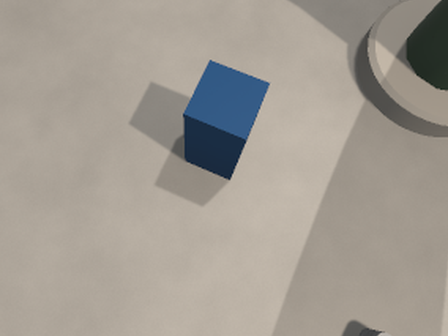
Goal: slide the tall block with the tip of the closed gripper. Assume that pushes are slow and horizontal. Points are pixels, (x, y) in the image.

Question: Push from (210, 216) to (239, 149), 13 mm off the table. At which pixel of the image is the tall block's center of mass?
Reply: (221, 128)

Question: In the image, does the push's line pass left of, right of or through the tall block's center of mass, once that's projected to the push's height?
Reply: Right of it

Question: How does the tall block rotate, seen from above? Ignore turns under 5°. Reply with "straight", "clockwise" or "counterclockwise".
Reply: counterclockwise
